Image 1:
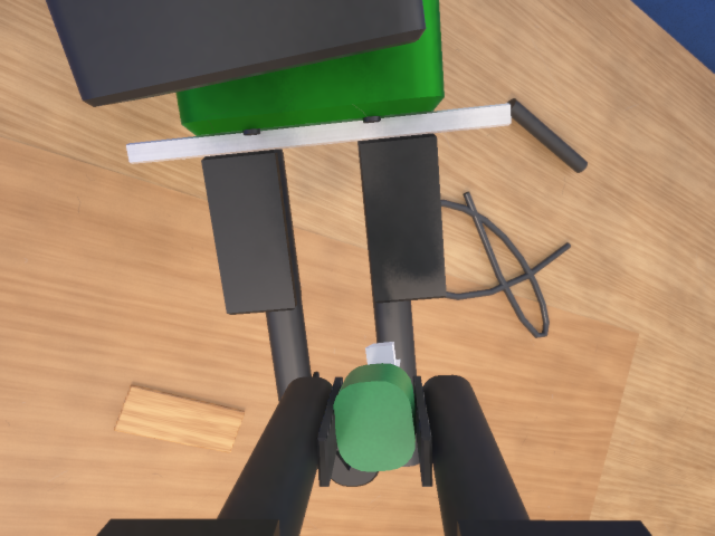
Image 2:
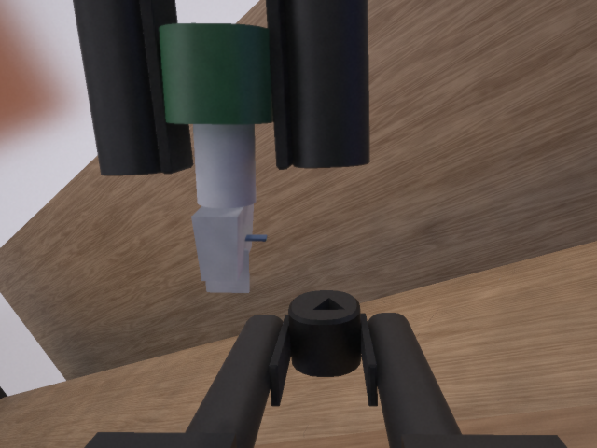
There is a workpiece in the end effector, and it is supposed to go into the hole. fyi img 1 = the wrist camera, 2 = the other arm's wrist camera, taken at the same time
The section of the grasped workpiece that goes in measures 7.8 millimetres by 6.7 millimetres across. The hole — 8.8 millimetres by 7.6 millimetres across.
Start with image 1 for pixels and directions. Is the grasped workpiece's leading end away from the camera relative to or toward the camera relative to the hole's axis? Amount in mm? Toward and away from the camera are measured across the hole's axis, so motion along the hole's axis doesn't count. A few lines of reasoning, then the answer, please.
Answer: Image 1: tip at [388, 367], hole at [347, 457]
Image 2: tip at [230, 287], hole at [328, 305]
Let g be the gap along the axis, d the offset away from image 1's camera, and s the offset to the right in image 1
s ≈ 9.4 mm
In image 1 it looks -25.8 mm out along the axis: 0.45 g + 0.89 d - 0.05 s = -25.8
In image 2 it looks 3.7 mm out along the axis: 0.9 g + 0.42 d + 0.1 s = 3.7
Solving: g = 21.4 mm, d = -39.3 mm
Answer: toward, 39.3 mm
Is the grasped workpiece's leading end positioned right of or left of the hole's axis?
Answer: right
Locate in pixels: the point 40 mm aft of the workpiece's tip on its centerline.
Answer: [375, 421]
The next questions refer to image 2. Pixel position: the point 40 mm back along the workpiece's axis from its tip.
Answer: [221, 52]
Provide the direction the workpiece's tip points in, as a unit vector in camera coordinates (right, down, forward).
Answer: [-0.01, 0.96, 0.28]
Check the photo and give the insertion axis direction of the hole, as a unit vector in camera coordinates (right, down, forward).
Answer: [0.05, 0.96, 0.27]
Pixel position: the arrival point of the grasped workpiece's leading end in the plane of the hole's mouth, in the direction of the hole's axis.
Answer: [240, 388]
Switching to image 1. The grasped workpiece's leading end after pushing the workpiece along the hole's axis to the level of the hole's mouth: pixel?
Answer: [388, 348]
